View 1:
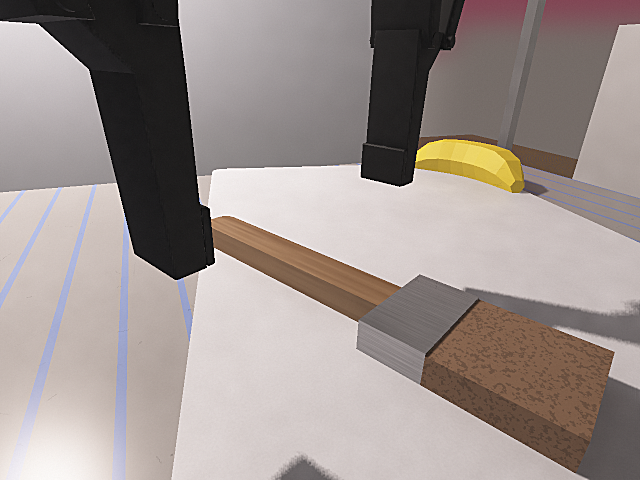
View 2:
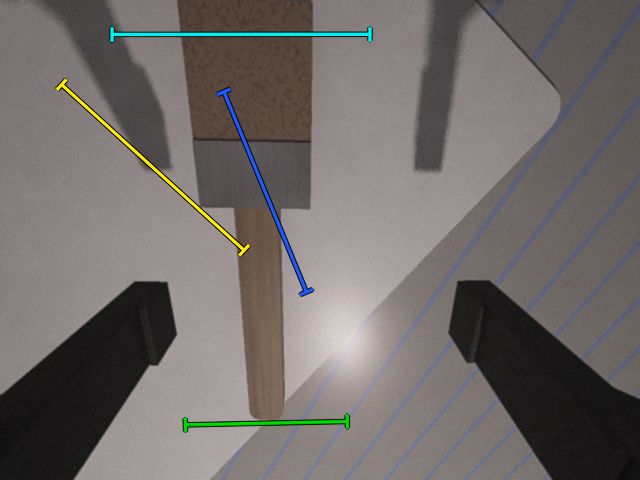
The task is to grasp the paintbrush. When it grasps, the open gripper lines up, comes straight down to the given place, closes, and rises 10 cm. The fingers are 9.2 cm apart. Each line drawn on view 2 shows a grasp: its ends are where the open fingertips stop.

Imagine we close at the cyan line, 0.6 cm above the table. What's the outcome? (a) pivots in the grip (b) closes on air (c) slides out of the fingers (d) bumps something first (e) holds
e
